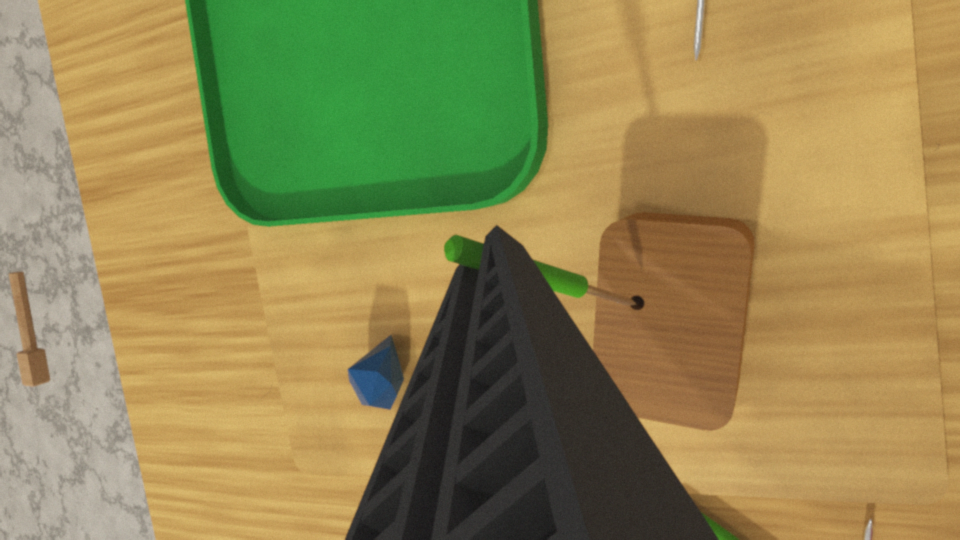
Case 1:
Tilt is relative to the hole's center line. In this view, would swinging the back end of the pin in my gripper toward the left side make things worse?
Yes

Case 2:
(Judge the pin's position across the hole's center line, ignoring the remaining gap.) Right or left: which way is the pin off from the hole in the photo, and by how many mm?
Right, 1 mm

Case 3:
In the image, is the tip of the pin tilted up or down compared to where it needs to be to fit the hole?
down

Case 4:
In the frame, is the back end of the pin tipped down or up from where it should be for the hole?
up

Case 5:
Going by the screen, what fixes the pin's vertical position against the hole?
Bring it lower

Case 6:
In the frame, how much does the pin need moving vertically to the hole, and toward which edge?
1 mm, toward the bottom edge
